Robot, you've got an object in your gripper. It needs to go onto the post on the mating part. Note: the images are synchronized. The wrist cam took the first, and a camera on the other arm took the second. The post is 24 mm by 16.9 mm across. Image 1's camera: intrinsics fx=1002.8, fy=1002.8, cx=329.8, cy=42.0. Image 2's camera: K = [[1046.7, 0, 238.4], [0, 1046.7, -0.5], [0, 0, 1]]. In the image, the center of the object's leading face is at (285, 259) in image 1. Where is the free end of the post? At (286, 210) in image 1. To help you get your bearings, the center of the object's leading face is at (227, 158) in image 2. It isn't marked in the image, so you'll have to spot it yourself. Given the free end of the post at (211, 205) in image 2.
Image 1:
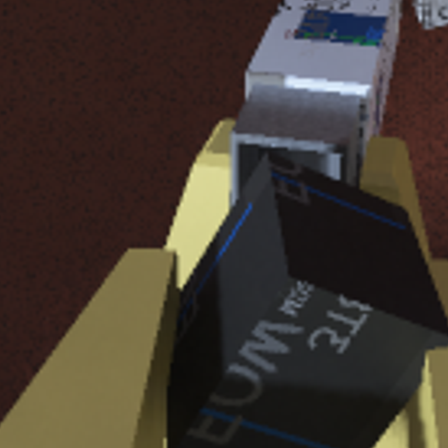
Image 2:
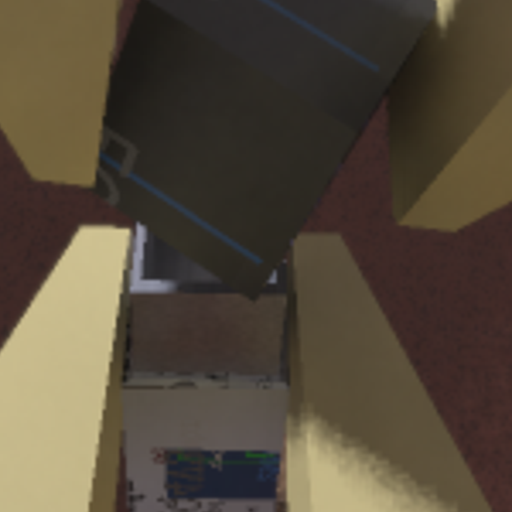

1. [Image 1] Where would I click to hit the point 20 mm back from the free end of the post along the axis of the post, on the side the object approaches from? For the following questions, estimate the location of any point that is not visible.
(259, 297)

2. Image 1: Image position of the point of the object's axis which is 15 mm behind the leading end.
(298, 334)

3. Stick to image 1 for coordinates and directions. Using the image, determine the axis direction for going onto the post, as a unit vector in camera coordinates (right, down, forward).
[0.14, -0.40, 0.91]

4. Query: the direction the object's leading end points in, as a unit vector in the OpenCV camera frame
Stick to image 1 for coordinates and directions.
[-0.15, -0.43, 0.89]

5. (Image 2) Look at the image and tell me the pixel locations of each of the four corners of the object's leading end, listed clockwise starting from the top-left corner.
(207, 42), (359, 138), (253, 304), (73, 181)

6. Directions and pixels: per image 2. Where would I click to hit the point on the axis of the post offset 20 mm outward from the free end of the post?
(215, 82)

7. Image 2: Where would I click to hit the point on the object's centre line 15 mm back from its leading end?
(274, 65)

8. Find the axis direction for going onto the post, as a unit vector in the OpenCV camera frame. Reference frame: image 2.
[-0.04, 0.77, 0.64]

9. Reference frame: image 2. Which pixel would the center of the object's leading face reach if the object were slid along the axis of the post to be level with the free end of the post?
(225, 215)

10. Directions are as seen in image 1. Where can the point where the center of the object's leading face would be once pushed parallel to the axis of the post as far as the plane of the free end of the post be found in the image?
(297, 219)

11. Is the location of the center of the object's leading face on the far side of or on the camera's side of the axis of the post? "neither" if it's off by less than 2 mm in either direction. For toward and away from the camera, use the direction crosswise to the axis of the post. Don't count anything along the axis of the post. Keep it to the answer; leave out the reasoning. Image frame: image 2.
neither

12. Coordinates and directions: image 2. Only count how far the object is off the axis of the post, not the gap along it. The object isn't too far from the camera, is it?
No, it isn't.

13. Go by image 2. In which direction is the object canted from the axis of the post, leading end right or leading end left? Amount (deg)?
16° left

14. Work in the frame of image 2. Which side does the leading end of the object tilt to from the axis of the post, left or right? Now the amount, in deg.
16° left

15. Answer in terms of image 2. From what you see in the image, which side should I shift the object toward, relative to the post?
The left

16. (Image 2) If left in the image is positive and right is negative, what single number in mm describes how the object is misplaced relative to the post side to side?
-1.6 mm

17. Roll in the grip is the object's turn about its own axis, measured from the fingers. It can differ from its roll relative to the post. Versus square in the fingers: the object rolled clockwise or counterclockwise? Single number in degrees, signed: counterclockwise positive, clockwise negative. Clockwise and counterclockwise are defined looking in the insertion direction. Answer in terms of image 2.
-27

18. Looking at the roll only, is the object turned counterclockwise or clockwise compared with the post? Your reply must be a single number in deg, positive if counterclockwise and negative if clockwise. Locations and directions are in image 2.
-28

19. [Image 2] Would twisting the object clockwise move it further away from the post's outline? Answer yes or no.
Yes

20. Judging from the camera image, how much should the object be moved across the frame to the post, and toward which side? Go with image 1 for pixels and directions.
1.9 mm toward the left

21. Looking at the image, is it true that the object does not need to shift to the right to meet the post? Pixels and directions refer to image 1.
Yes
